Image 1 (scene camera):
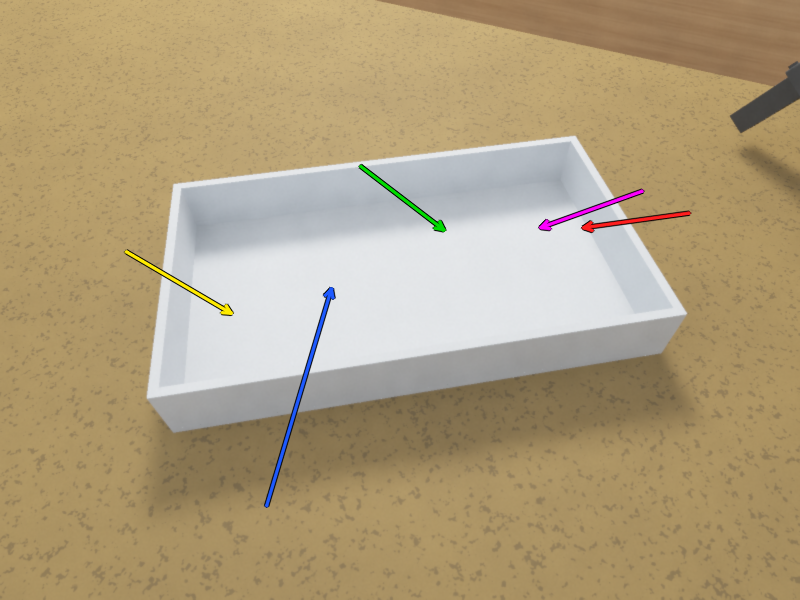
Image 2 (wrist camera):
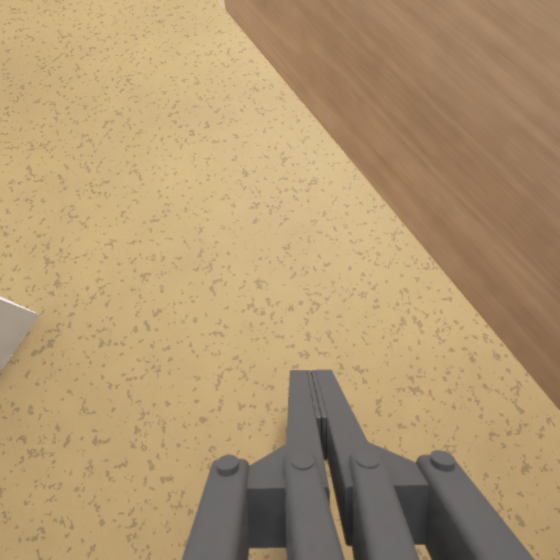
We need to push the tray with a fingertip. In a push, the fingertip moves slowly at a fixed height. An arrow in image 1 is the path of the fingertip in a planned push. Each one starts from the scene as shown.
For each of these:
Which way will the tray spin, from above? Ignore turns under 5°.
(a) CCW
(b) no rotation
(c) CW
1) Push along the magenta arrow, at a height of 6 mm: b
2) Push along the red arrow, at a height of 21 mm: b
